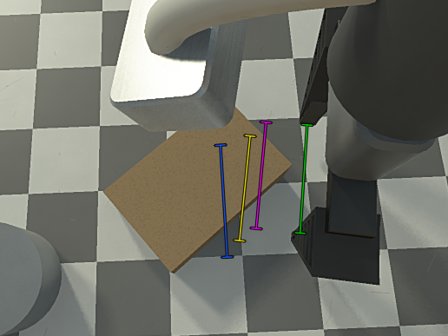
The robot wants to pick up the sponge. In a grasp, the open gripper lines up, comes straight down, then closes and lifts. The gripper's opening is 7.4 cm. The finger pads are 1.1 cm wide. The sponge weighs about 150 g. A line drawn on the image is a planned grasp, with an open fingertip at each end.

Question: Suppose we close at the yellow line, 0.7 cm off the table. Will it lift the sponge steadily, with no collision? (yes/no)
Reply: no
